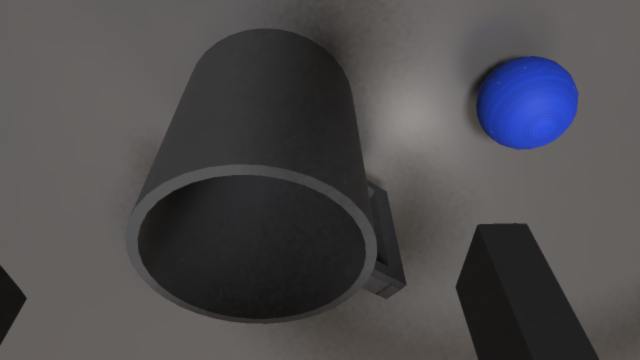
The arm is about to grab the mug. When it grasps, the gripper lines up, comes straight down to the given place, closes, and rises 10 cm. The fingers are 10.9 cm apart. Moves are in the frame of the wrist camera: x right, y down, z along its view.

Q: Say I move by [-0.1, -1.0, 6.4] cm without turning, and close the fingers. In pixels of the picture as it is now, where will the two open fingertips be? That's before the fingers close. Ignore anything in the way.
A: [126, 206] and [405, 199]

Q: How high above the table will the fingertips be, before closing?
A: 5.4 cm

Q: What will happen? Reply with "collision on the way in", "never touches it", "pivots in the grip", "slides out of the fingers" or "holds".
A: holds

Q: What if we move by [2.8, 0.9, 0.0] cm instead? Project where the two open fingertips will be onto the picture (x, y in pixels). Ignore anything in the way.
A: [123, 300] and [577, 288]

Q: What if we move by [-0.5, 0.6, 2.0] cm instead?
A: [41, 270] and [422, 260]

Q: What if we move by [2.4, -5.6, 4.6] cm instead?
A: [174, 76] and [485, 70]

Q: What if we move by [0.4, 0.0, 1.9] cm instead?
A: [73, 251] and [456, 241]

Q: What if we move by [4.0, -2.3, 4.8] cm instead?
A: [222, 172] and [530, 165]
